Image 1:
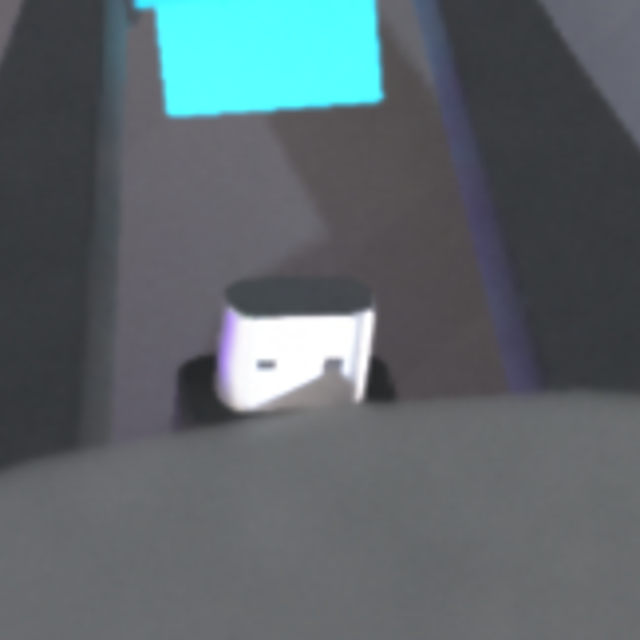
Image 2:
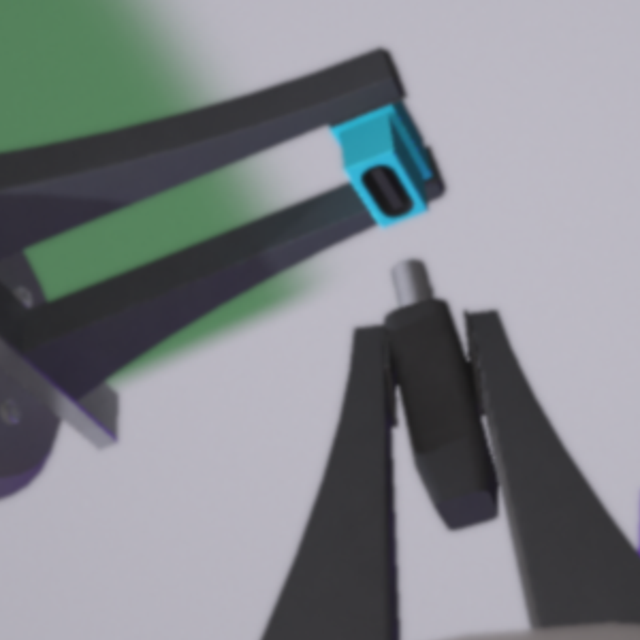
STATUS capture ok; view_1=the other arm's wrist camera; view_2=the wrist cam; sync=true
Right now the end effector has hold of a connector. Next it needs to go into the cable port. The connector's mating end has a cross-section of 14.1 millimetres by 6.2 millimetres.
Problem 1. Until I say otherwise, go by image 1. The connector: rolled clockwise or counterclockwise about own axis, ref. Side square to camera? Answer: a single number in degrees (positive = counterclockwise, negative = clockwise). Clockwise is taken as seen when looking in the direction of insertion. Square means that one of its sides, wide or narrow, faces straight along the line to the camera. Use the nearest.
-13

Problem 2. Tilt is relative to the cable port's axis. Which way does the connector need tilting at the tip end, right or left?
Left

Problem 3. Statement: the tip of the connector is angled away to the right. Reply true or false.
true

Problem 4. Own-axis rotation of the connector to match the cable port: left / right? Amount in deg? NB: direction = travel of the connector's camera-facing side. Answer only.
Left, 9°

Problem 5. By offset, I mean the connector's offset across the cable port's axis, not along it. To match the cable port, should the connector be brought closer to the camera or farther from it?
Closer

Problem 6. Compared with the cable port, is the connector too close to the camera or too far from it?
Too far

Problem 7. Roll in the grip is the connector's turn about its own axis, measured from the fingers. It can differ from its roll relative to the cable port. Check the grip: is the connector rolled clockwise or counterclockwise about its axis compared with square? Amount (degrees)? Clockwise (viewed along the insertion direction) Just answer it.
Counterclockwise, 7°
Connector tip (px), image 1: (299, 296)
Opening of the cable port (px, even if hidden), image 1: (276, 79)
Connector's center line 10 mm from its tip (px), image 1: (289, 387)
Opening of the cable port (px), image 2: (387, 192)
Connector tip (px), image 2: (412, 279)
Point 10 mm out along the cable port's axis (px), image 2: (393, 229)
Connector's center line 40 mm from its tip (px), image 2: (465, 501)
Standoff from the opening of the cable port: 23.6 mm
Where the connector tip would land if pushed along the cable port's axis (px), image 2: (397, 187)
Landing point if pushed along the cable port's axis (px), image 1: (278, 67)

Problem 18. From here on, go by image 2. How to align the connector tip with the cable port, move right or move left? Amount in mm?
Left, 2.0 mm

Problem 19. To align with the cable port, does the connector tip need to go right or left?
Left
